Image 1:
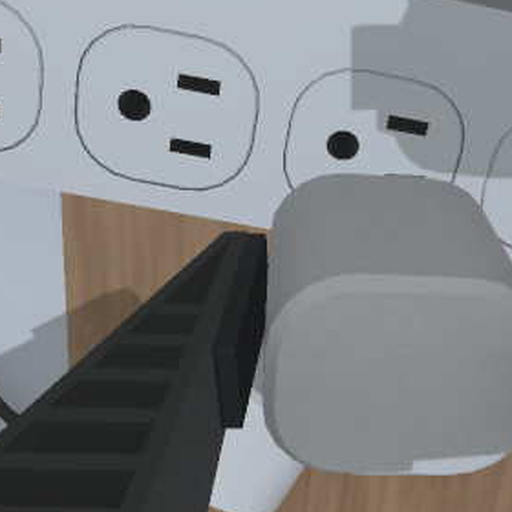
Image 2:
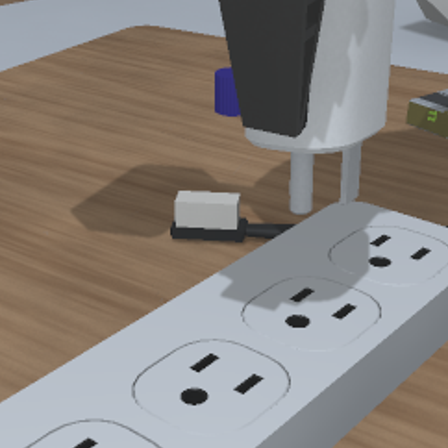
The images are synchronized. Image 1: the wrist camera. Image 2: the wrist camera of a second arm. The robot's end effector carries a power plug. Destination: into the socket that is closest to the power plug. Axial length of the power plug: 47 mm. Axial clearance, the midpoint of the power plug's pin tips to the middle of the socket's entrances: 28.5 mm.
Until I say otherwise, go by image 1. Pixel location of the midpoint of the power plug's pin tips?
(368, 214)
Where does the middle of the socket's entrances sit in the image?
(373, 151)
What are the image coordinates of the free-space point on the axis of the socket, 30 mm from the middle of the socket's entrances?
(376, 226)
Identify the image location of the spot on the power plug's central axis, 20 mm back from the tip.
(381, 271)
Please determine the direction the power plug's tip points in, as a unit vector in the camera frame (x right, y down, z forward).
[-0.10, -0.36, 0.93]
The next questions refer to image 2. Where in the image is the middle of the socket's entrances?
(311, 311)
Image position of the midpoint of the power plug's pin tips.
(313, 204)
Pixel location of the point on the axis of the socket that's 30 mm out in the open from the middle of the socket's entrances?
(321, 196)
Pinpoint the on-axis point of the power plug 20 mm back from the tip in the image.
(316, 110)
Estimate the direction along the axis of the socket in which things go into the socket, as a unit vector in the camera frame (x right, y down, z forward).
[0.02, 0.77, 0.64]
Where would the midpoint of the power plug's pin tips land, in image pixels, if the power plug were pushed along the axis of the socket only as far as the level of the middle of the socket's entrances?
(304, 312)
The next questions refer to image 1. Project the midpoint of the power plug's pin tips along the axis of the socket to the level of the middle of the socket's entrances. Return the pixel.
(366, 144)
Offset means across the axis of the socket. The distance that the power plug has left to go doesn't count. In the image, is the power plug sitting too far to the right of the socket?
No
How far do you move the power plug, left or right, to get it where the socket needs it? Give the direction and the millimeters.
1 mm right
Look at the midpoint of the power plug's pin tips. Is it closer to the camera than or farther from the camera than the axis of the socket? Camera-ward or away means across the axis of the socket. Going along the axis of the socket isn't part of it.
Closer
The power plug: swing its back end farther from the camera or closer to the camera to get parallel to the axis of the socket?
Farther
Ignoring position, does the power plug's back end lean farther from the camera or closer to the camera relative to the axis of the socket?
Closer
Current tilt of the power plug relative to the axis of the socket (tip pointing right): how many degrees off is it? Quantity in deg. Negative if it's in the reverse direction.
-5
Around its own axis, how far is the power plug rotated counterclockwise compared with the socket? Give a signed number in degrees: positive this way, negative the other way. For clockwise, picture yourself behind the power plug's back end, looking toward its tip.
6
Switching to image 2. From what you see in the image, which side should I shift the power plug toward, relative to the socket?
The right
